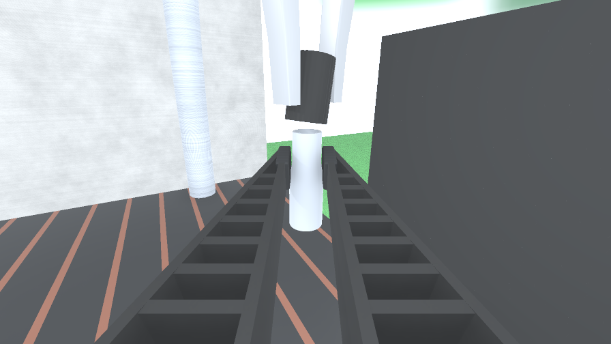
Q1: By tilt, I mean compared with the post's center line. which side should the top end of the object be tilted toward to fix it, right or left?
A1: left
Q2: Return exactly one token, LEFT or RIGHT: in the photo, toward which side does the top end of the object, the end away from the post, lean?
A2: RIGHT
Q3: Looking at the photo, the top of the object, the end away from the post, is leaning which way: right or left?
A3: right
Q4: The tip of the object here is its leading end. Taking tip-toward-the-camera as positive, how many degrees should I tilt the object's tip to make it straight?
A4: -7 degrees
